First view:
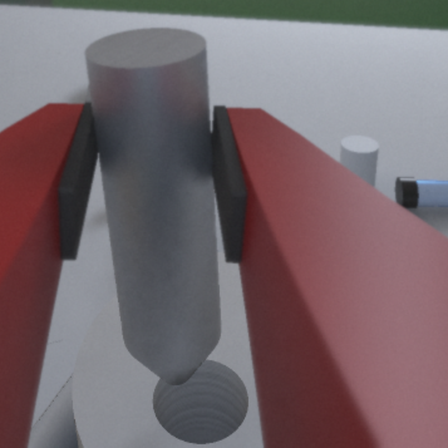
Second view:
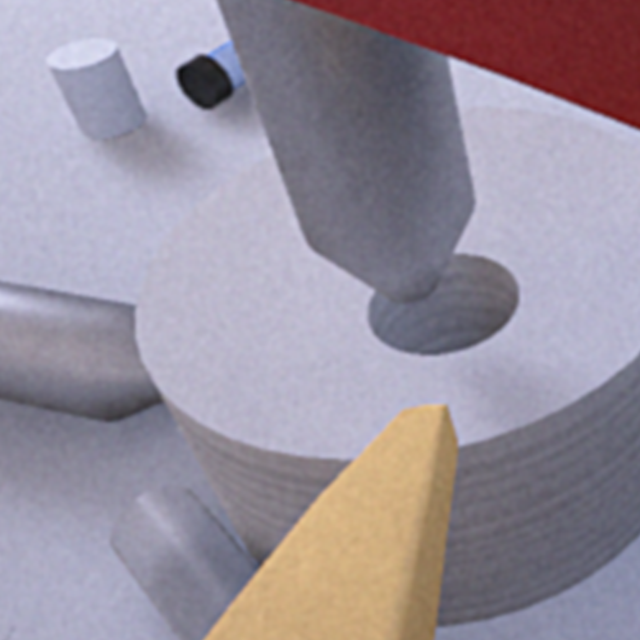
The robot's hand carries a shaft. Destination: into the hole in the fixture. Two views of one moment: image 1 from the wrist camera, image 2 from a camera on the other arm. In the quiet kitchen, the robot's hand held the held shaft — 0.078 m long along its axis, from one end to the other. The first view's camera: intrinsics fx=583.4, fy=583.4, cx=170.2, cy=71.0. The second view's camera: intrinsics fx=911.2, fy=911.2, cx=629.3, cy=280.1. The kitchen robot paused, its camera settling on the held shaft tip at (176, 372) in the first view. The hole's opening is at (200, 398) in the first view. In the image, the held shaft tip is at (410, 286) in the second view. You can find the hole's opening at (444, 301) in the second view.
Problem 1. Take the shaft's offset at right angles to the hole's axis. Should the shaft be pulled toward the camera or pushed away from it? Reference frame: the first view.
pulled

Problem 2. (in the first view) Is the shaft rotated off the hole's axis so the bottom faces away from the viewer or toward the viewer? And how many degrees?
0°

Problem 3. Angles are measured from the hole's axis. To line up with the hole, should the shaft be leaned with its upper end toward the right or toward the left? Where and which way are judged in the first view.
Its upper end should be leaned toward the right.

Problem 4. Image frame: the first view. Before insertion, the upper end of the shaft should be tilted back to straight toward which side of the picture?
Right
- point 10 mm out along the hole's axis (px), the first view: (199, 365)
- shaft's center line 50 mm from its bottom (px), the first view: (158, 181)
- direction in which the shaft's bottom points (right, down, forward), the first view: [0.07, 0.93, 0.36]
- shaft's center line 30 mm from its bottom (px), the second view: (356, 90)
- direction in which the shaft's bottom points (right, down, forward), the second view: [0.04, 0.74, 0.67]
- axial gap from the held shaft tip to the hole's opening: 7.1 mm
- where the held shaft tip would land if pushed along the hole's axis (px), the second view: (420, 324)
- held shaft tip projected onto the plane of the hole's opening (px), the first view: (177, 395)

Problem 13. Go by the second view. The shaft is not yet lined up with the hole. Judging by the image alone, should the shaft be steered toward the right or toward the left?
Toward the right

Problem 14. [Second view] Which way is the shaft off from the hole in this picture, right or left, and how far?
Left, 3.9 mm
